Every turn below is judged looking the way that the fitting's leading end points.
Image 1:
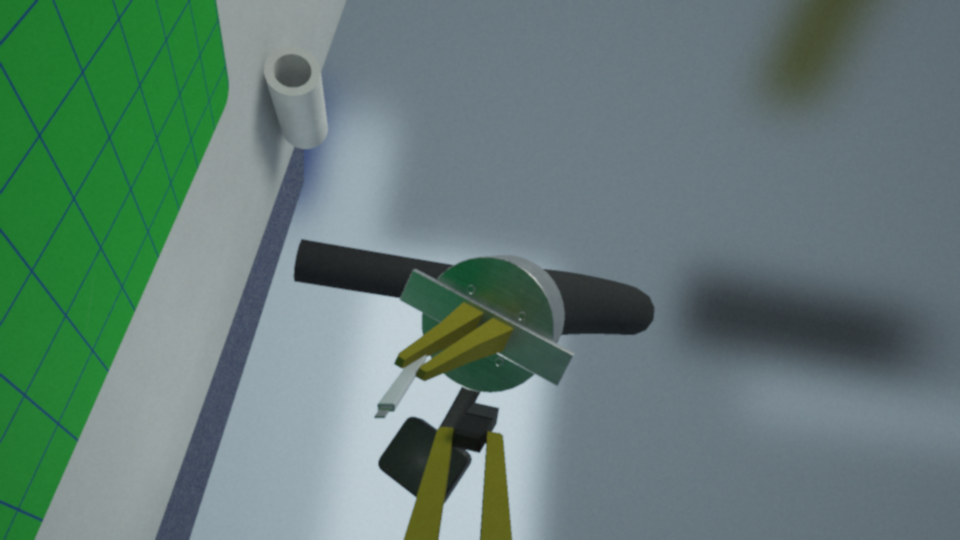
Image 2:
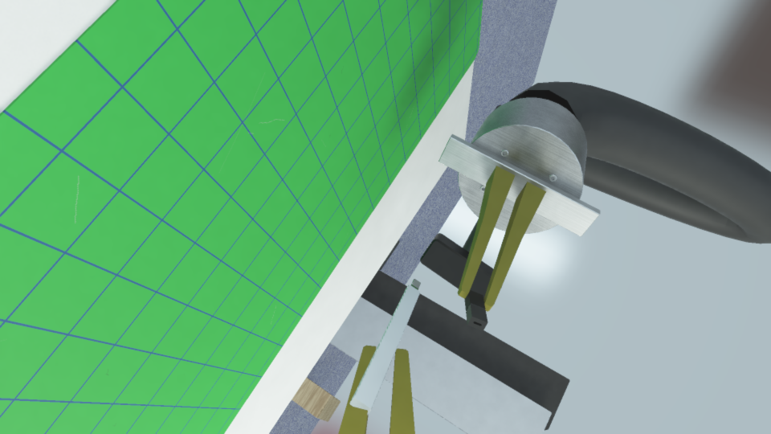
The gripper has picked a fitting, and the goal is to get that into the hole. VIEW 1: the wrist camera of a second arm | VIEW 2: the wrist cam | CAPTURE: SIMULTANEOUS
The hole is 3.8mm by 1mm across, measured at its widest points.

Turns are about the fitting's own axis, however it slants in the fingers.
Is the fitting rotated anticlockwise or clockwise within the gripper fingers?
Clockwise
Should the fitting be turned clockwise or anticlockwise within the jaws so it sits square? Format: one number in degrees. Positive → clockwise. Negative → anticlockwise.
-26
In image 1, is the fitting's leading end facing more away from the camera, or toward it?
Toward
